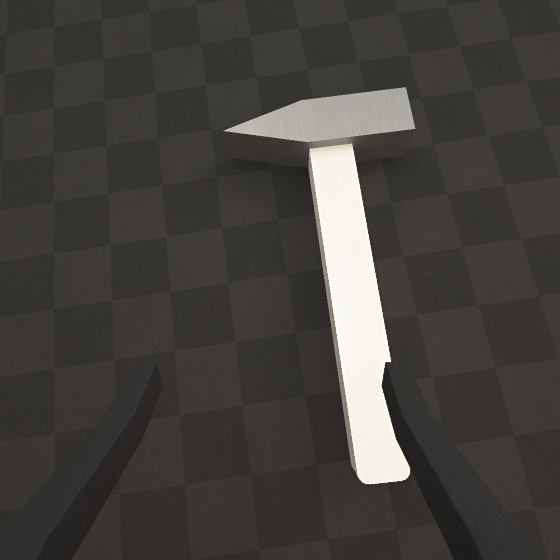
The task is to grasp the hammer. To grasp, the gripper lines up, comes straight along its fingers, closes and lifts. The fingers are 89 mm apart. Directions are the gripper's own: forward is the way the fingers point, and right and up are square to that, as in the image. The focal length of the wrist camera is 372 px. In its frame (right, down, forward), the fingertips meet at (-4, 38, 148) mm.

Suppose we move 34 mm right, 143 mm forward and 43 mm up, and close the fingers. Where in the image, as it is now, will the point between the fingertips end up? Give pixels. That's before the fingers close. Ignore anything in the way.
(328, 167)

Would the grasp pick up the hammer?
Yes

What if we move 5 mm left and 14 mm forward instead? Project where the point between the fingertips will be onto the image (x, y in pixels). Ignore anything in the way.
(259, 350)

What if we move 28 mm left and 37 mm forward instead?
(215, 318)
